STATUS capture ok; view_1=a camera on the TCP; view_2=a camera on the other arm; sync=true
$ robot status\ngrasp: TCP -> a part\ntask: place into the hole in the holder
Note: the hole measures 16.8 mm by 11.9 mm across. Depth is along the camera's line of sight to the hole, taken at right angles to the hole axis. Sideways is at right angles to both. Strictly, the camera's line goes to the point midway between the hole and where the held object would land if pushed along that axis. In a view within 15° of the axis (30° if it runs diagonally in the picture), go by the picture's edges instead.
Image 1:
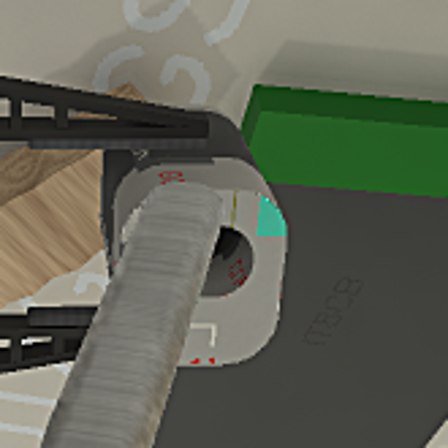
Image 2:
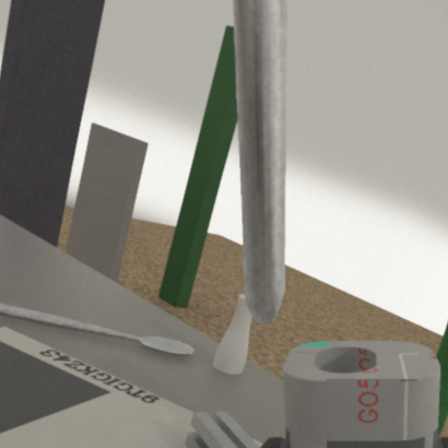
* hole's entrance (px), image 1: [198, 262]
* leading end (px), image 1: [189, 195]
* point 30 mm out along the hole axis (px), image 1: [228, 353]
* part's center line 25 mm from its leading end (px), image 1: [157, 280]
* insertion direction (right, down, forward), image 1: [-0.02, -0.50, 0.86]
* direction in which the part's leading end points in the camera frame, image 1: [0.26, -0.56, 0.79]
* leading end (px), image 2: [265, 315]
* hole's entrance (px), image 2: [345, 358]
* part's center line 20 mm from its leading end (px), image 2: [264, 206]
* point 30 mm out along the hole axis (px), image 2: [344, 198]
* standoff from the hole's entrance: 9.5 mm
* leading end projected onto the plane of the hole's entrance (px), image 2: [268, 364]
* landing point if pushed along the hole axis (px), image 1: [181, 171]
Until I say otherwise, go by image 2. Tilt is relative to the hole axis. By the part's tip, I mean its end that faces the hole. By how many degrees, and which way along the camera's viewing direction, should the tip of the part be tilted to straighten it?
16° toward the camera
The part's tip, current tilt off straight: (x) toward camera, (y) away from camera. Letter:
y
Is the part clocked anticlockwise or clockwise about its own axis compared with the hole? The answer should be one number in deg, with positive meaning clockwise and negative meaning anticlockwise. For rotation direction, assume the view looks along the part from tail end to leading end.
0
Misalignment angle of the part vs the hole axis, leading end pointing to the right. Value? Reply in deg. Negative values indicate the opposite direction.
-3
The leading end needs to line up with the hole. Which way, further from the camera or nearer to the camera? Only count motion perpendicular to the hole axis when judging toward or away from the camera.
further
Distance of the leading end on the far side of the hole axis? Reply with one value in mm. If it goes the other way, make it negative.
-1.9
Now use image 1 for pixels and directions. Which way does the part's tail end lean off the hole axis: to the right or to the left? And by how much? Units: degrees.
17° left
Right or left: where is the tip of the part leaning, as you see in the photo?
right
